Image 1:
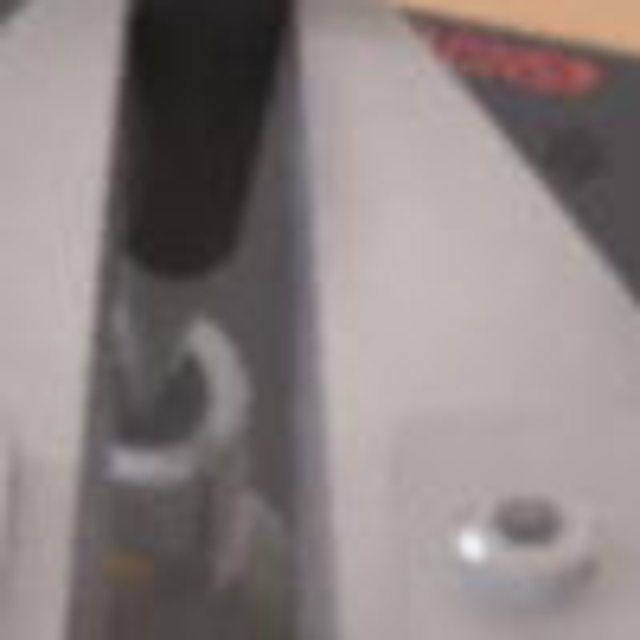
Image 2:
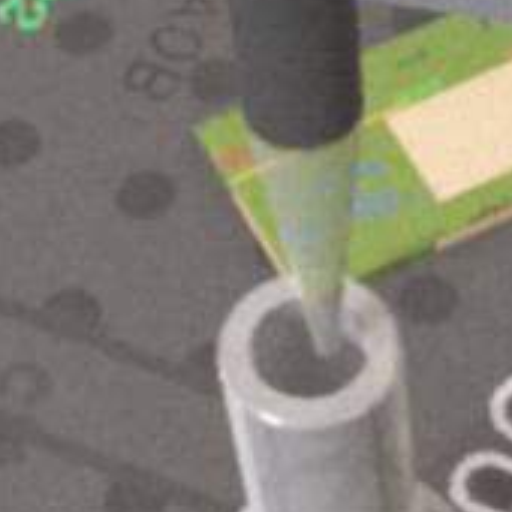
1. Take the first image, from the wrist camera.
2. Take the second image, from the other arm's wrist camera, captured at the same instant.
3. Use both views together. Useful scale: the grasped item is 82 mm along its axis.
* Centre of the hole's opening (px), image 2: (309, 346)
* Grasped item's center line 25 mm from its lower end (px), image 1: (168, 259)
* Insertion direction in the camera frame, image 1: [-0.02, 0.58, 0.82]

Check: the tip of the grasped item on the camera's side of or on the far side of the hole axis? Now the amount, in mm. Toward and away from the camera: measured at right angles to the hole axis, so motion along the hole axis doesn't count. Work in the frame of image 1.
1.8 mm to the camera's side

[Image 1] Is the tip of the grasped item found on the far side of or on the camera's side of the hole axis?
Camera's side
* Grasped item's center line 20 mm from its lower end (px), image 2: (312, 199)
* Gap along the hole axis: 0.4 mm

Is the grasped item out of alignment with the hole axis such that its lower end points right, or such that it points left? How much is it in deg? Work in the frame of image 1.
5° left

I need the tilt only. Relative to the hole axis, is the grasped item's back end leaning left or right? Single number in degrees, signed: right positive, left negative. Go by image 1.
5
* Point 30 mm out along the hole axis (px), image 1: (140, 207)
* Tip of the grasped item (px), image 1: (143, 407)
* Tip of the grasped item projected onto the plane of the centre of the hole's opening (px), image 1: (143, 409)
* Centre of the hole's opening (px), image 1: (146, 390)
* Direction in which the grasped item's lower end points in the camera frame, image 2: [0.00, 0.50, 0.86]
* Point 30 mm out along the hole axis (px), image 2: (277, 137)
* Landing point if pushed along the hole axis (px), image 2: (328, 351)
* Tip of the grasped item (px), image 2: (327, 349)

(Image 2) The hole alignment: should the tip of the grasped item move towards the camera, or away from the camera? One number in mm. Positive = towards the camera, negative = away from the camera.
-0.8
